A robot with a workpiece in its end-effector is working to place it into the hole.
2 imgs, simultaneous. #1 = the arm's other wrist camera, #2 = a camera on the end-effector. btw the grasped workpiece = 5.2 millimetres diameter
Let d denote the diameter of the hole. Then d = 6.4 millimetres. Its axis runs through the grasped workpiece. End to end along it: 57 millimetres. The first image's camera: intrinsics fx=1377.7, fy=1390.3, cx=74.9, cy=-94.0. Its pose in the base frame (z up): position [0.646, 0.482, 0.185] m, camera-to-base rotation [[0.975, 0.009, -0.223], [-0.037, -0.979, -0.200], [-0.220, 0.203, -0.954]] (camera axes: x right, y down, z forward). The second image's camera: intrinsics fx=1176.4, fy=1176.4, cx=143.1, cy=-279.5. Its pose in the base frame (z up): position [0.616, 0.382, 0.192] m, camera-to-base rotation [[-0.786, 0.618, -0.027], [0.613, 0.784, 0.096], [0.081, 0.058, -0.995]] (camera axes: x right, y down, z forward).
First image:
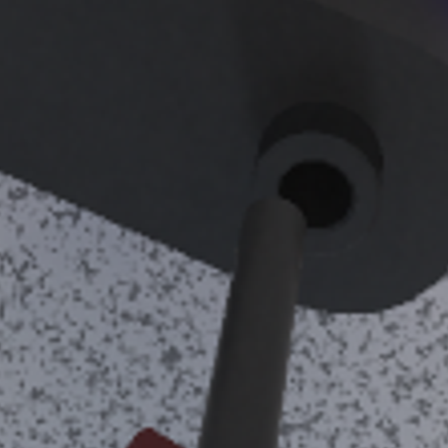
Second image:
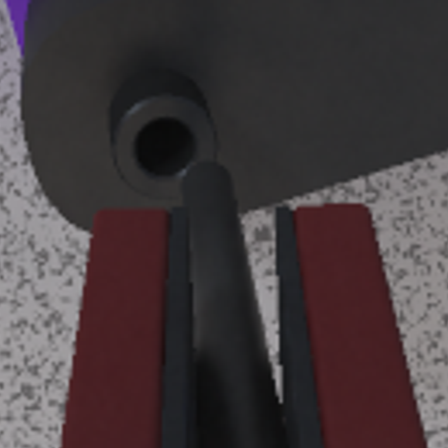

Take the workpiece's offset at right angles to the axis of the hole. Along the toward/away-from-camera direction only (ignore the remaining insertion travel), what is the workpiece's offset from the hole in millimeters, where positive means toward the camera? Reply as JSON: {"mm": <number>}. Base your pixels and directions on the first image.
{"mm": 1}

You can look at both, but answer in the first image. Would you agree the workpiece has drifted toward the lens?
Yes

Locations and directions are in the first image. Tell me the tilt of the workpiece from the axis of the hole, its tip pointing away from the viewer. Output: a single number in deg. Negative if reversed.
-10

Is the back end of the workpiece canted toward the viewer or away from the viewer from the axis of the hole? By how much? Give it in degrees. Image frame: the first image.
10° away
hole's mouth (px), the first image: (314, 196)
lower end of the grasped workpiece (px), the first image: (274, 224)
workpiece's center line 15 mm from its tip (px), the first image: (254, 345)
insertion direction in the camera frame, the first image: [0.22, -0.20, 0.95]
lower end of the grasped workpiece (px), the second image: (207, 187)
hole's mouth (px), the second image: (165, 149)
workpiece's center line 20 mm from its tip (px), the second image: (217, 262)
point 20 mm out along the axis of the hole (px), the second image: (187, 242)
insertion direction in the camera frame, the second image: [-0.08, -0.06, 1.00]
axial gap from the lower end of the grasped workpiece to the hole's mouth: 10 mm
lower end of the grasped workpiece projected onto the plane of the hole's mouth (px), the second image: (195, 145)
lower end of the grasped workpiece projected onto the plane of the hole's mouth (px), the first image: (284, 176)
